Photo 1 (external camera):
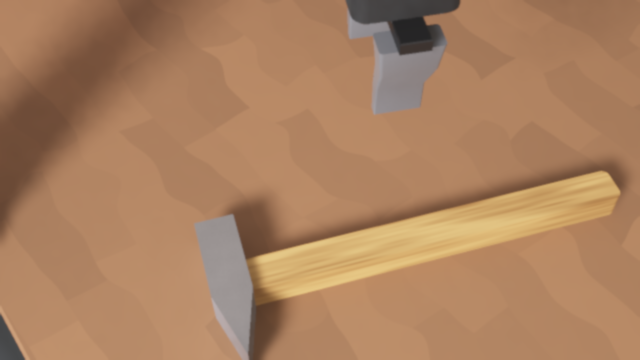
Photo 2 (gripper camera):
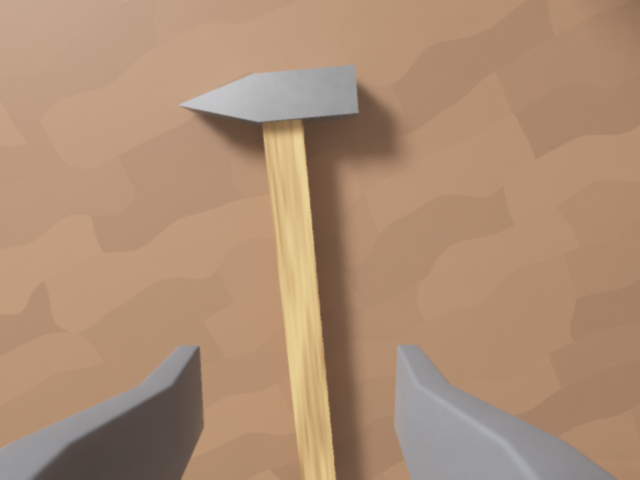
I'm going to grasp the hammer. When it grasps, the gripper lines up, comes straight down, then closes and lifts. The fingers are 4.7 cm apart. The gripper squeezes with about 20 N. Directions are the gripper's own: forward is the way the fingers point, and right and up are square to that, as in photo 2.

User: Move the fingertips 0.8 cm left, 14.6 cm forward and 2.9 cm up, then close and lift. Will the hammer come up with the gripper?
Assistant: Yes

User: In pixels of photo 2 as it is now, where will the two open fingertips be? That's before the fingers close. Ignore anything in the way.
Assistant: (255, 210) and (335, 210)

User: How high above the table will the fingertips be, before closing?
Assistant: 0.9 cm

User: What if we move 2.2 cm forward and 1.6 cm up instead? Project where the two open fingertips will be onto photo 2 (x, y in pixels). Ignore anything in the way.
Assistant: (220, 297) and (382, 297)

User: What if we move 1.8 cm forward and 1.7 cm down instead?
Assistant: (222, 407) and (381, 406)

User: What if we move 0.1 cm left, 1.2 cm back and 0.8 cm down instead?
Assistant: (185, 451) and (401, 450)

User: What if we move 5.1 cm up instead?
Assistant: (190, 174) and (403, 174)
